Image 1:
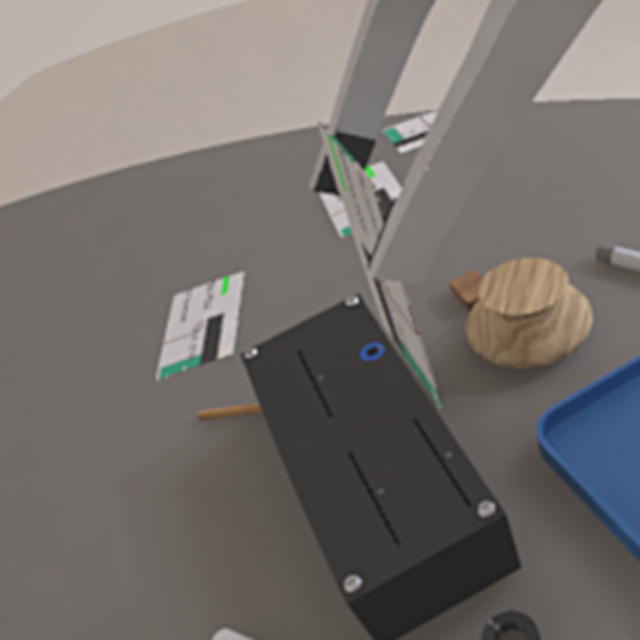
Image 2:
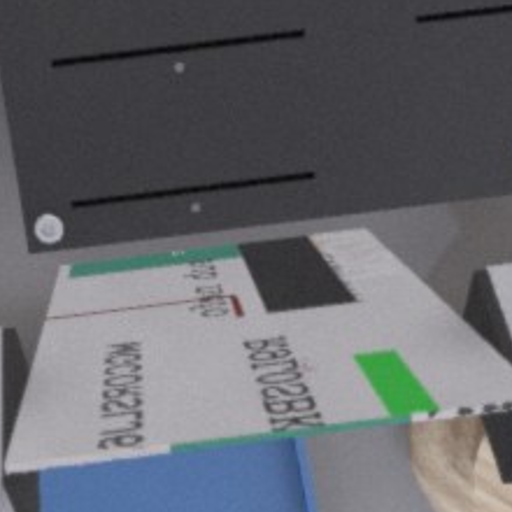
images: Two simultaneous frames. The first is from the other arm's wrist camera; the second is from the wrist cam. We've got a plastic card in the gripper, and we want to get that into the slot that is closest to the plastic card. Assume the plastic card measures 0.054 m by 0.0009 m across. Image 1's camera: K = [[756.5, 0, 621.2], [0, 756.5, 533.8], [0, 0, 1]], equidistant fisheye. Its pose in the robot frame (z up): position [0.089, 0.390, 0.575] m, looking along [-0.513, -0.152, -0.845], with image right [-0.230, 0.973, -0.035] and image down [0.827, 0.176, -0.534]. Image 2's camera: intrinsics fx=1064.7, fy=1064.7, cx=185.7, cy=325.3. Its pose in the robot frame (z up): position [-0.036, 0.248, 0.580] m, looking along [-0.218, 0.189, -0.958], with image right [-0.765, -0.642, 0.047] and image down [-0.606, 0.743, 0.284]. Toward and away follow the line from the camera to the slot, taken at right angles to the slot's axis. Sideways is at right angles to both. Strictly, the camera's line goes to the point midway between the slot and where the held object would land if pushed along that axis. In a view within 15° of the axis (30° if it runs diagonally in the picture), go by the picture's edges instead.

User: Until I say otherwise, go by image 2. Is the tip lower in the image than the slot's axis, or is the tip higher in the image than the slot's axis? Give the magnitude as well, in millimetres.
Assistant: lower, 2 mm

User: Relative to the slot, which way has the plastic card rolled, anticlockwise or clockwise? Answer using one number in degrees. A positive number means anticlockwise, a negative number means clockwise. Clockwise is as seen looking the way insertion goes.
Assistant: 0
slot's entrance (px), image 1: x=440, y=459
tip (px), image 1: x=411, y=363
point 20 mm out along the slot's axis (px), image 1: x=428, y=427
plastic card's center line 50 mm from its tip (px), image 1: x=374, y=249
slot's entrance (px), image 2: x=193, y=190
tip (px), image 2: x=213, y=249
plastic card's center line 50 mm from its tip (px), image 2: x=240, y=330
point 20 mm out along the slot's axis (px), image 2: x=198, y=206
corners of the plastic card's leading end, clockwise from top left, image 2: x=68, y=264, x=357, y=228, x=357, y=233, x=69, y=269
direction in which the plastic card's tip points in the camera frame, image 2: [-0.05, -0.28, 0.96]
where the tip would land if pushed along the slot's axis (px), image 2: x=196, y=198
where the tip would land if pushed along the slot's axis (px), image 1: x=444, y=457

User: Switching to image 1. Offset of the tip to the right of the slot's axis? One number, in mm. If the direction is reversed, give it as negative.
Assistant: 2

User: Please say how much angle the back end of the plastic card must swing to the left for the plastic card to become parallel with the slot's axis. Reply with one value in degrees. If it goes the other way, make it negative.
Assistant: 0
